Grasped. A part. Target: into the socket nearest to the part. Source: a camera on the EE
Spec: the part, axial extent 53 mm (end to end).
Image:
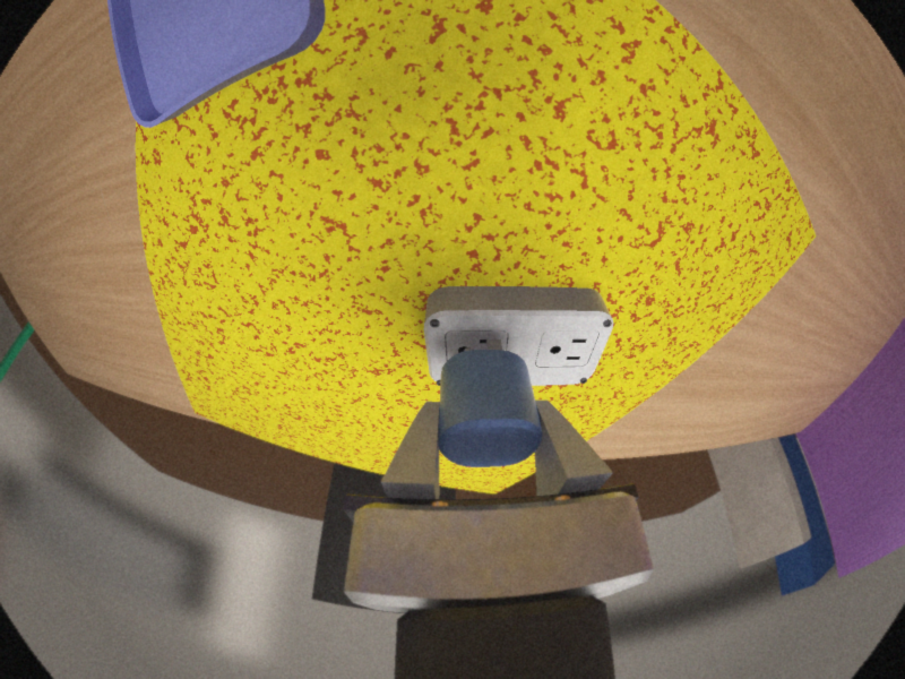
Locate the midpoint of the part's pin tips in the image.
[481, 350]
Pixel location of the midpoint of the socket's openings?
[476, 350]
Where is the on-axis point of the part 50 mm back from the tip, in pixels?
[490, 442]
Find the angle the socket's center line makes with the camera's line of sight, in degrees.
47.7°
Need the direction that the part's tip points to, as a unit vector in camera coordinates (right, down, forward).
[0.00, -0.64, 0.77]
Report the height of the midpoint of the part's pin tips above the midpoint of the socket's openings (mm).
2.8 mm
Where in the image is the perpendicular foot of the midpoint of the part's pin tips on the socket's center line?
[476, 355]
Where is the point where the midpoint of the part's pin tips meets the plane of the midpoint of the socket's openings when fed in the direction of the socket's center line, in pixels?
[481, 346]
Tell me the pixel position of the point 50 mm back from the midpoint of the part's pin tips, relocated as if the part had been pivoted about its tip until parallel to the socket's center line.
[486, 449]
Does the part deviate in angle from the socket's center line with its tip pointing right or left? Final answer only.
Left
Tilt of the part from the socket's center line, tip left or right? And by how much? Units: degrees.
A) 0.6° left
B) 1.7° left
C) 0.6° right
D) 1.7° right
B
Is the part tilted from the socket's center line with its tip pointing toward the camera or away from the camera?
Away
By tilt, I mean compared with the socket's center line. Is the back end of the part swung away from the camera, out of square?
No
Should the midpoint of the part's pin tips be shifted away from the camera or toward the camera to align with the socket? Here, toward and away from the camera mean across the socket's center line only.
Away
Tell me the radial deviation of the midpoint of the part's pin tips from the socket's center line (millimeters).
3.8 mm
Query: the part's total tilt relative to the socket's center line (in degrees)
6.4°
